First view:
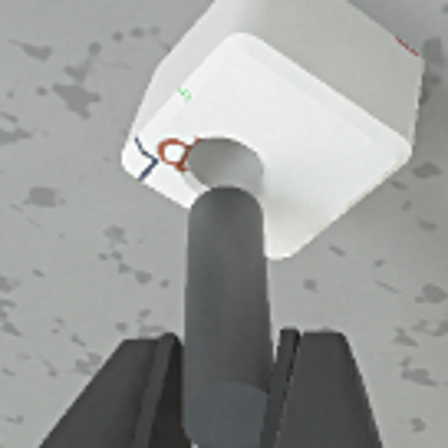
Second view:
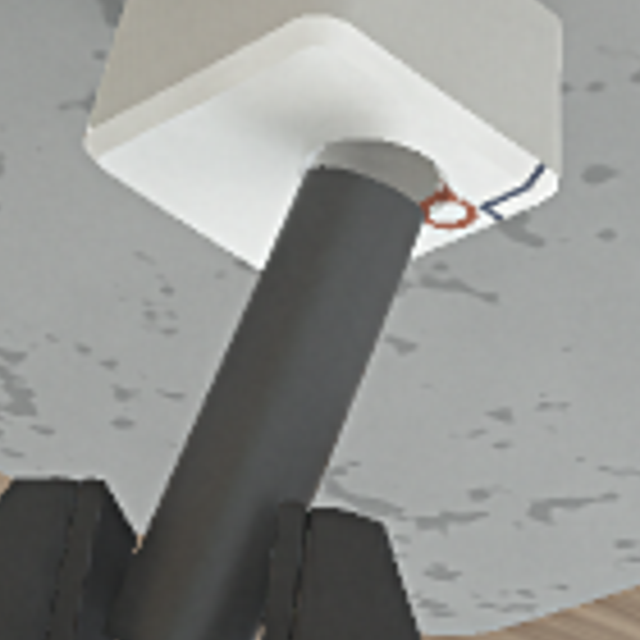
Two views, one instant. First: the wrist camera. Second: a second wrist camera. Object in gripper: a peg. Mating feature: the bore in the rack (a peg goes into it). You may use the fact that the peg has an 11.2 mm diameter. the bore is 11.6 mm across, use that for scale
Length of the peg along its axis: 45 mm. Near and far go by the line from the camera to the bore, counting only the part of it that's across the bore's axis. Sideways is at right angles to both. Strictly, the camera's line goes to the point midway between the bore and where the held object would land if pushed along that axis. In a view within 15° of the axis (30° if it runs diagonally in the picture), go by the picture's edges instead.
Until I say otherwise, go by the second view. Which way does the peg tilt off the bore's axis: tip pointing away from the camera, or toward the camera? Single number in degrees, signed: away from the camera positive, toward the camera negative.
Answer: -16.1

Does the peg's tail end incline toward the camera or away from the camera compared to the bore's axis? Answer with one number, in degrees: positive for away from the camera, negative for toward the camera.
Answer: 16.1
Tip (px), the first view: (225, 219)
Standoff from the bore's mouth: 5.0 mm

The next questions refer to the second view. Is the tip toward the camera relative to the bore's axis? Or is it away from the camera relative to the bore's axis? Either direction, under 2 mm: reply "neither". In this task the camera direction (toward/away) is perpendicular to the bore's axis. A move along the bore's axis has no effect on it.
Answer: Toward

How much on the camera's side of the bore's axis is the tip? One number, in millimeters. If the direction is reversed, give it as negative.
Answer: 4.9

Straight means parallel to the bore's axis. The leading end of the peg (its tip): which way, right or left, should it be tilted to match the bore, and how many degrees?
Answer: Left, 13.7°

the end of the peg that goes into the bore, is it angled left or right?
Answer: right
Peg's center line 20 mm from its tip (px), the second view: (280, 397)
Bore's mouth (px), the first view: (223, 171)
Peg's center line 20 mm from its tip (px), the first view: (226, 296)
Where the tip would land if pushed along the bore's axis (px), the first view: (232, 194)
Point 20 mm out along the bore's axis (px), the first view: (194, 274)
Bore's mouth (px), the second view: (374, 183)
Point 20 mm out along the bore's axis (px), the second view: (351, 367)
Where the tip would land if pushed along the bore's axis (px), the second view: (370, 152)
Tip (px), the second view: (364, 196)

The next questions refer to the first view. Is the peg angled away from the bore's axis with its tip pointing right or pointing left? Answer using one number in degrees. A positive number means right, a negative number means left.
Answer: -7.8

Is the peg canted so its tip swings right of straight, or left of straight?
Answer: Left
